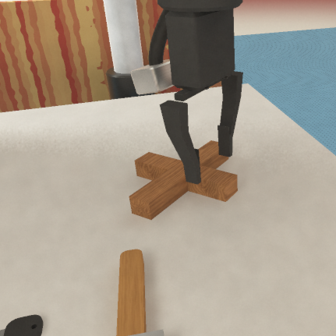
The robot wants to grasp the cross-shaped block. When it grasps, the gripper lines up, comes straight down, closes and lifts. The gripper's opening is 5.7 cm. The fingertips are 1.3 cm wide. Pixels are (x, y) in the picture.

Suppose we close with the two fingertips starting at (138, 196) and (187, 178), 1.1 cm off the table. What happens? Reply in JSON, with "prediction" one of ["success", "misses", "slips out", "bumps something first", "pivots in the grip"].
{"prediction": "bumps something first"}
